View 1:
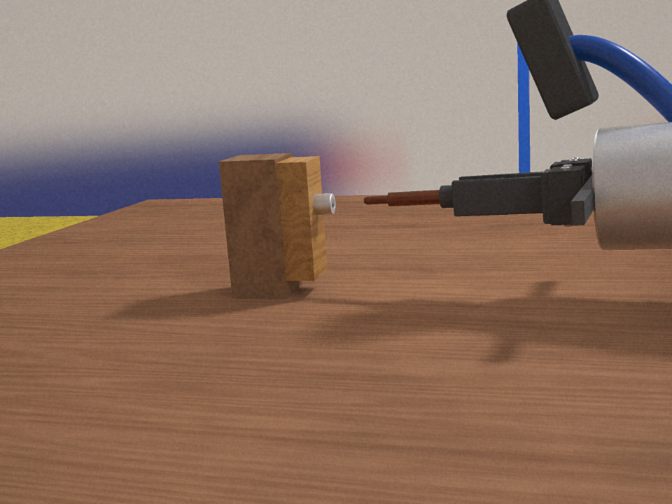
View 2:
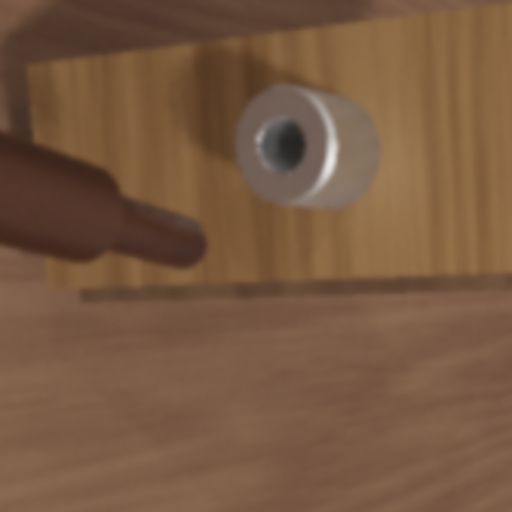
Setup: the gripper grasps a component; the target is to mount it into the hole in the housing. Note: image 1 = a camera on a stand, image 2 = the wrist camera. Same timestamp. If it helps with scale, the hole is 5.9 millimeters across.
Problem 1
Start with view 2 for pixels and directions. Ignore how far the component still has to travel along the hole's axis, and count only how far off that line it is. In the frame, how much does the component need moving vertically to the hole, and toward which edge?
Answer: 10.8 mm, toward the top edge

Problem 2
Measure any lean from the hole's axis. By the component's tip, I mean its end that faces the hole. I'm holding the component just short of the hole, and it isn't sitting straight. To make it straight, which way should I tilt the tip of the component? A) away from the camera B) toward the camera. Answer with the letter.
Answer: B

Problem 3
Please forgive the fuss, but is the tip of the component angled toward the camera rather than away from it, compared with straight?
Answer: No

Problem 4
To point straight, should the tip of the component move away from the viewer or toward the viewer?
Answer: toward

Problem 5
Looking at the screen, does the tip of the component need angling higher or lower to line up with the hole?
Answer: Higher

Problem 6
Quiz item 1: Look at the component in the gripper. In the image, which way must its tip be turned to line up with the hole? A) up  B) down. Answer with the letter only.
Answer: A

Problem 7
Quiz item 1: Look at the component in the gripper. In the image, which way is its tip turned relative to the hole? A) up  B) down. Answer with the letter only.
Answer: B
